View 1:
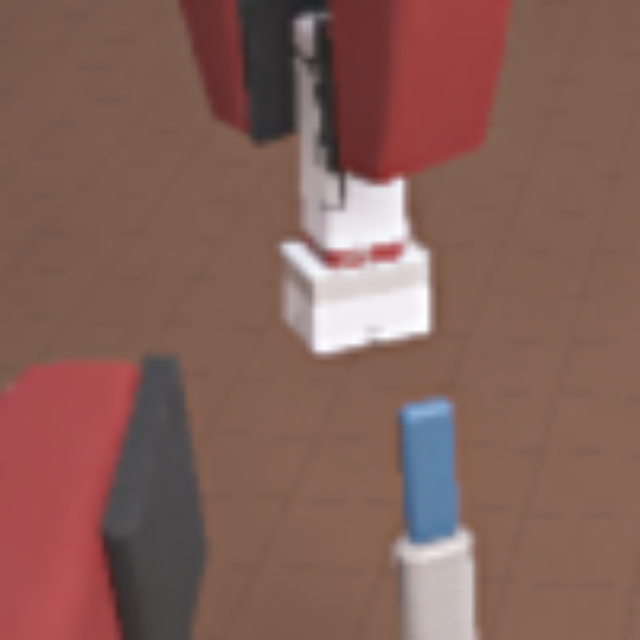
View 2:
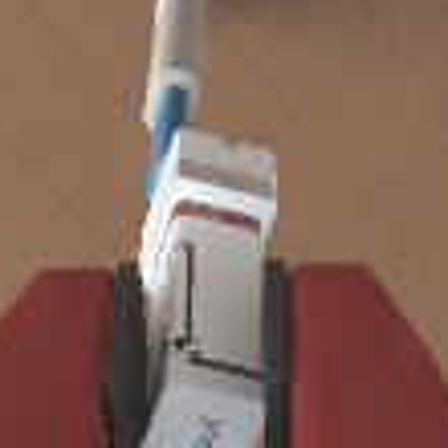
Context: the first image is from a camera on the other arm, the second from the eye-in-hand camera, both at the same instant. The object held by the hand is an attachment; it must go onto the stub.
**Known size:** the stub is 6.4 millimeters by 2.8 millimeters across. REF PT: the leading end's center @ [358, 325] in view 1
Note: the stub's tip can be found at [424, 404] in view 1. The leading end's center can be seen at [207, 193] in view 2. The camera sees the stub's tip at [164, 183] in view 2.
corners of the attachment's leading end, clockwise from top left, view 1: [284, 319], [397, 298], [432, 331], [315, 354]
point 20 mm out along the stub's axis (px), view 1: [415, 248]
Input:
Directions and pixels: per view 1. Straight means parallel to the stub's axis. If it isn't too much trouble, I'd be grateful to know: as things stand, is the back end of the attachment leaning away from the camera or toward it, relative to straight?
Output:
Away
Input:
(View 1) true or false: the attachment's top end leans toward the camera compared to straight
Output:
false
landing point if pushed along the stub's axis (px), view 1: [363, 404]
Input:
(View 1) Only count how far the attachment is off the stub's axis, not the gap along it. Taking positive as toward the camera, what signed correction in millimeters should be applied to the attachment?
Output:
+1.1 mm
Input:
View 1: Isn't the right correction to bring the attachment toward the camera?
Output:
Yes
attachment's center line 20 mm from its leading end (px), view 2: [205, 316]
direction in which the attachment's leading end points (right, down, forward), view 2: [-0.01, -0.62, 0.79]
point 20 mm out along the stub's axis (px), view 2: [154, 287]
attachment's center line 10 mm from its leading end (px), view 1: [354, 244]
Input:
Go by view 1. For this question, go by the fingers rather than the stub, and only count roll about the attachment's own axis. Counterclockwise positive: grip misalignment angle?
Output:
-19°
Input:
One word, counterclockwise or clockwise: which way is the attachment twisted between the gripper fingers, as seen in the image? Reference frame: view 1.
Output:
clockwise
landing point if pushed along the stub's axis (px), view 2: [209, 144]
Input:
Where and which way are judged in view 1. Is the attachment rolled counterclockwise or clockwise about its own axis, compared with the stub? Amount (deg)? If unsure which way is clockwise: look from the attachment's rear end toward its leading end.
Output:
2° counterclockwise
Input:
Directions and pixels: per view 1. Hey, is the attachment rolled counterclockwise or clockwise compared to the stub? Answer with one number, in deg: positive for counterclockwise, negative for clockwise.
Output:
2
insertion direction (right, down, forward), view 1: [0.03, 0.87, 0.48]
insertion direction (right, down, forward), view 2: [0.00, -0.58, 0.82]
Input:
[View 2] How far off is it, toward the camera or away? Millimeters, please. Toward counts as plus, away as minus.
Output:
+5.4 mm
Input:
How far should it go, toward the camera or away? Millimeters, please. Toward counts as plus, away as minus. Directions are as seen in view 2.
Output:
-5.4 mm
